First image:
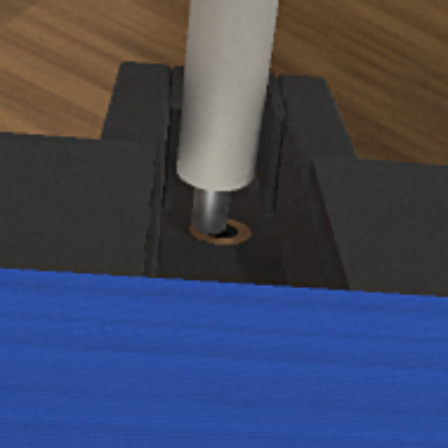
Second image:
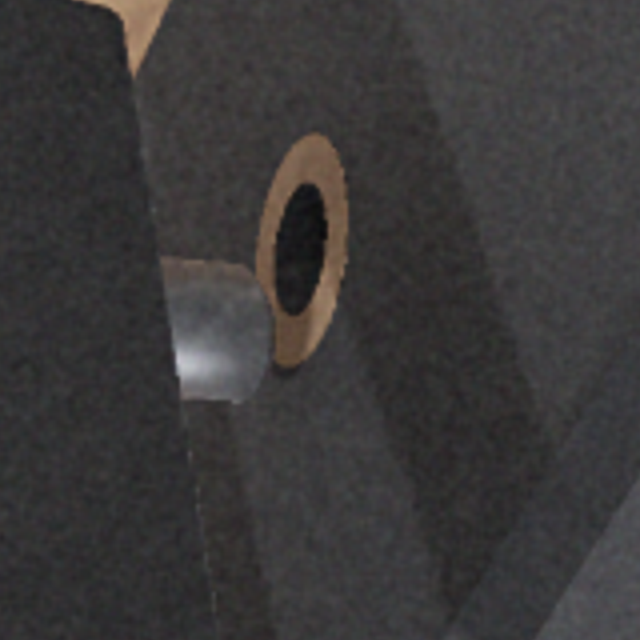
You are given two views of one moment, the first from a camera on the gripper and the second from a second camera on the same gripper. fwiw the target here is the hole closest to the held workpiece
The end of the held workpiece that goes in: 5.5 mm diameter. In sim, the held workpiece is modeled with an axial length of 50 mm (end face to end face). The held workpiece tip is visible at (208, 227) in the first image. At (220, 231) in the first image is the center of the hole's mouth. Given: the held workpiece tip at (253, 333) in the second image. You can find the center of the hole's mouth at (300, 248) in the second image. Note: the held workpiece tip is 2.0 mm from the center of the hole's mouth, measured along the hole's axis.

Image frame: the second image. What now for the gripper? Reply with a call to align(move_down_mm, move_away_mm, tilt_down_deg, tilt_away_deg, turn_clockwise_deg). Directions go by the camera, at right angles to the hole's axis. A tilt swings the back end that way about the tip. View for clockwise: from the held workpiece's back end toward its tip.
align(-3.9, 1.1, -7, 9, 0)
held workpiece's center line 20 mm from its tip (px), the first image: (221, 117)
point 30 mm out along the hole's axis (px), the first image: (237, 50)
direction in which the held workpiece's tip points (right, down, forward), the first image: [-0.12, 0.87, 0.48]
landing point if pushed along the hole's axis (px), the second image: (298, 343)
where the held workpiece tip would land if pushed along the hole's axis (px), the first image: (207, 239)
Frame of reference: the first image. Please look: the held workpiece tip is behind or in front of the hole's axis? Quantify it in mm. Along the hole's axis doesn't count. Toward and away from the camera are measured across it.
in front, 3.5 mm
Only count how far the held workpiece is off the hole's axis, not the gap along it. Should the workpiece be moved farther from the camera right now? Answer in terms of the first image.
Yes
